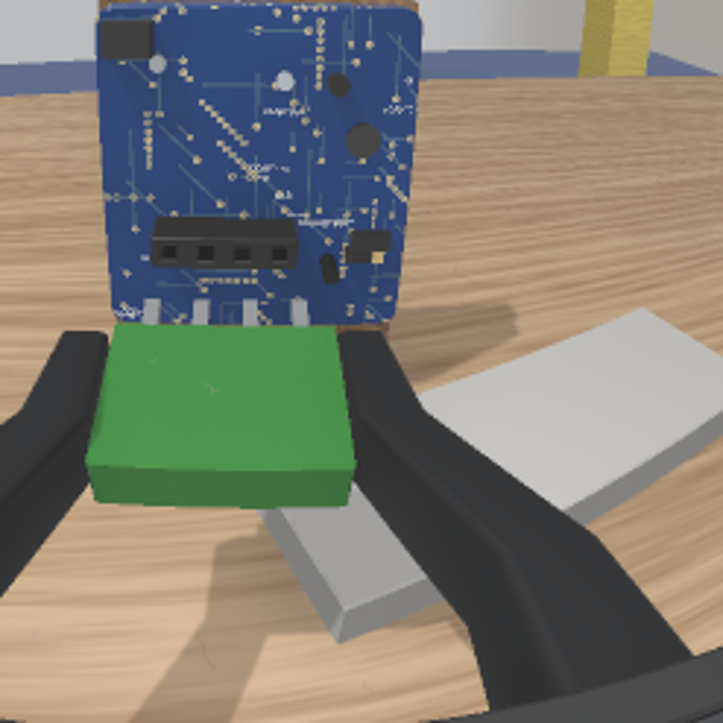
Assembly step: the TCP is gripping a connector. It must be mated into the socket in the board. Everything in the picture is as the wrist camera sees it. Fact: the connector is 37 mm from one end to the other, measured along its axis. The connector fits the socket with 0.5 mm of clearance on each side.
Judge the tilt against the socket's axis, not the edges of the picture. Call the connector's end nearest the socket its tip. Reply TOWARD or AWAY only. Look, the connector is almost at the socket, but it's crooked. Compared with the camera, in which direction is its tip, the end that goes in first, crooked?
TOWARD

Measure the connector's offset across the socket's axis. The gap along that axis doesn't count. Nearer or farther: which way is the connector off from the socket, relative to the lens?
Nearer

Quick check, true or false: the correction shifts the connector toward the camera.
False

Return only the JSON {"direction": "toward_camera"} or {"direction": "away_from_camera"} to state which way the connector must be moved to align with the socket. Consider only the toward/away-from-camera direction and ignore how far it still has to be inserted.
{"direction": "away_from_camera"}
